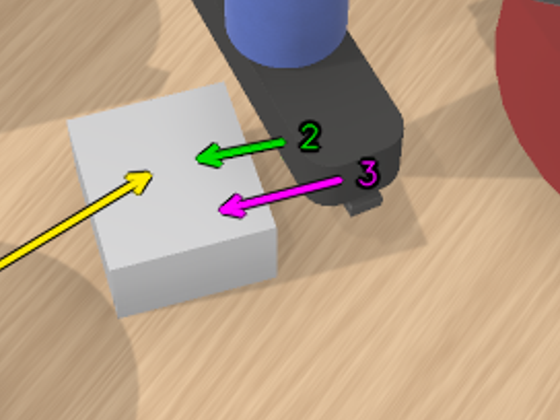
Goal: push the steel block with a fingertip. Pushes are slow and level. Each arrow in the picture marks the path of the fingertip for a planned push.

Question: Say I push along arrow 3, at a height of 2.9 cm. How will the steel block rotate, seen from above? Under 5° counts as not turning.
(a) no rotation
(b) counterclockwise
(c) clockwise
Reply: c
